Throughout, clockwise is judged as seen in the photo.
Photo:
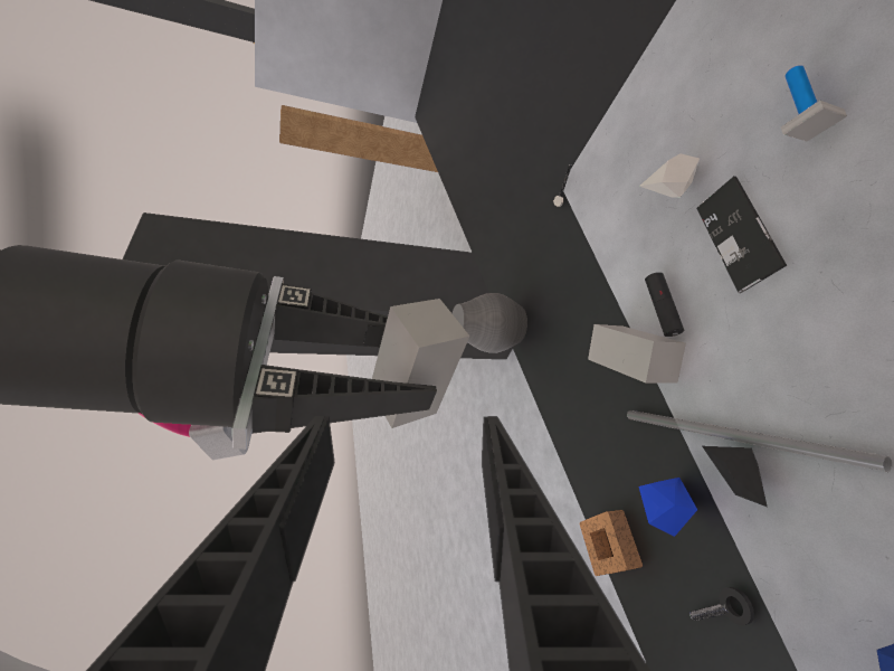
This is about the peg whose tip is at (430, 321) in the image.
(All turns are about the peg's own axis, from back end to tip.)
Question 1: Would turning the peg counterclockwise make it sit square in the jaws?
No
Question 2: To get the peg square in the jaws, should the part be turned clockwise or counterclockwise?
Clockwise
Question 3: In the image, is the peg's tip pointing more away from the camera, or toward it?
Toward
